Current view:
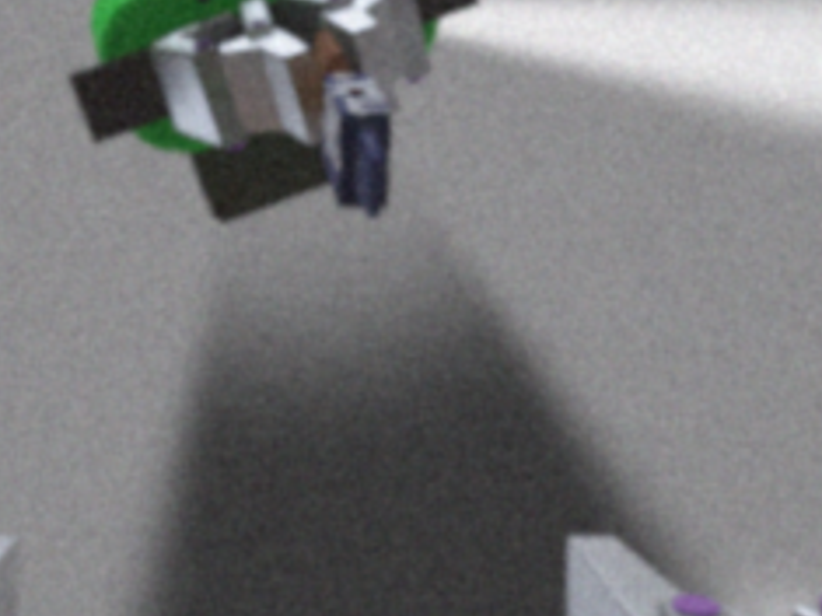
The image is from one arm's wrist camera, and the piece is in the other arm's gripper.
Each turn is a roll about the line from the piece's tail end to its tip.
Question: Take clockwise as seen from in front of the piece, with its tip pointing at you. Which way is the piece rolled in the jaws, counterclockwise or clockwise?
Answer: clockwise
